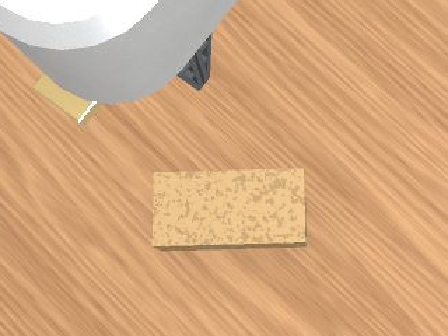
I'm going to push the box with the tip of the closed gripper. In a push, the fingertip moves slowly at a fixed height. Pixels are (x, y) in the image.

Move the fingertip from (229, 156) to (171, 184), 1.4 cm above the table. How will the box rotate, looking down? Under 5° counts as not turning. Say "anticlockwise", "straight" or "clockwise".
anticlockwise
